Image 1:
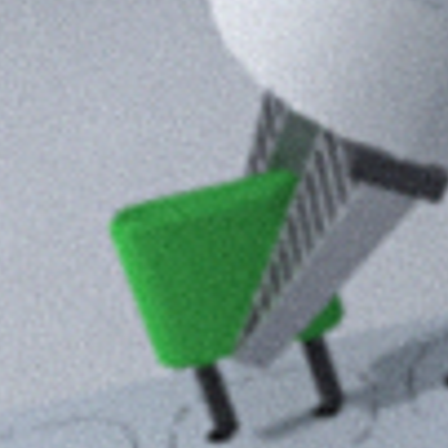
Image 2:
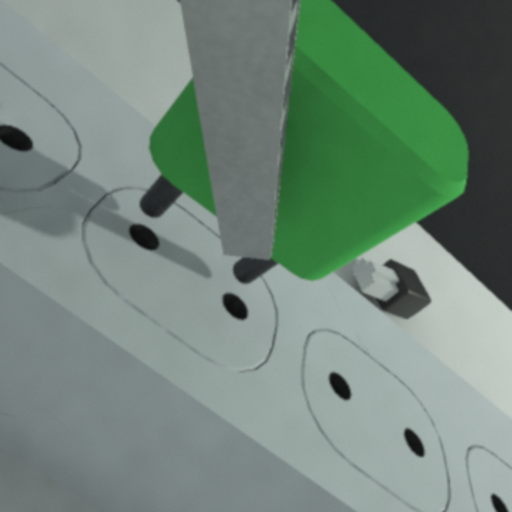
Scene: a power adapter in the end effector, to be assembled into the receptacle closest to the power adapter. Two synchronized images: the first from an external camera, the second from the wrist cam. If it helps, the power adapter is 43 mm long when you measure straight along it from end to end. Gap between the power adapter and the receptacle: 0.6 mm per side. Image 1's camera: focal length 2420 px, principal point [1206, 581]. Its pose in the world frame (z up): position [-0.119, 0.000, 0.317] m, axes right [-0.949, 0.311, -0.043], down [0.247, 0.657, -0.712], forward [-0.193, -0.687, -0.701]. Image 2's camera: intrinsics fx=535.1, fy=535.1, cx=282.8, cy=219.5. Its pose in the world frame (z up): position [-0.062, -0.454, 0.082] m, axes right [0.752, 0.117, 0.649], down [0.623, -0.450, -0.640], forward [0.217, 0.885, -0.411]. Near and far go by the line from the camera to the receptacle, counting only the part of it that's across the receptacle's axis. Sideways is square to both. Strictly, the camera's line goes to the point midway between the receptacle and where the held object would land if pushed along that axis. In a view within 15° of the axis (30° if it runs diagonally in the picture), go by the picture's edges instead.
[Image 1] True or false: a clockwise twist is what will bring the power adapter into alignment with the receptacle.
True

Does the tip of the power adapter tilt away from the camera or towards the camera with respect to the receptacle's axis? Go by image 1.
towards

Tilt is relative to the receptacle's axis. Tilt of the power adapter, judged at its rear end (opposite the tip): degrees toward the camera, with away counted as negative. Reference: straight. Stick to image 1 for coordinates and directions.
-18°

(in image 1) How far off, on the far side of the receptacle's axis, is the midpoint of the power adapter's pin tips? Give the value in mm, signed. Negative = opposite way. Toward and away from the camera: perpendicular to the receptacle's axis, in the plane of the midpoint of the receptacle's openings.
-4.0

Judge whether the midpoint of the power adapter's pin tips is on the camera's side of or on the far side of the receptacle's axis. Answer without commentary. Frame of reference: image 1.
camera's side
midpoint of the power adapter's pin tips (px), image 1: [282, 418]
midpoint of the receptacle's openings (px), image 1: [274, 422]
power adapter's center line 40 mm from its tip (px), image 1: [208, 212]
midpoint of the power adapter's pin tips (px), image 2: [197, 241]
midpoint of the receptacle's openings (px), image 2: [190, 272]
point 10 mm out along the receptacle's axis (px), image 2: [227, 234]
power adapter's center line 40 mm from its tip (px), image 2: [361, 95]
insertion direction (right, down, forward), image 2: [-0.65, 0.64, 0.41]
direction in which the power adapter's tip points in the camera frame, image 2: [-0.59, 0.46, 0.67]
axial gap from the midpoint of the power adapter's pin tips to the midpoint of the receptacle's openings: 3.2 mm
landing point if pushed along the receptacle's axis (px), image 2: [186, 253]
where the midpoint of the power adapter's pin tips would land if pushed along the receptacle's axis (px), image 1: [287, 431]
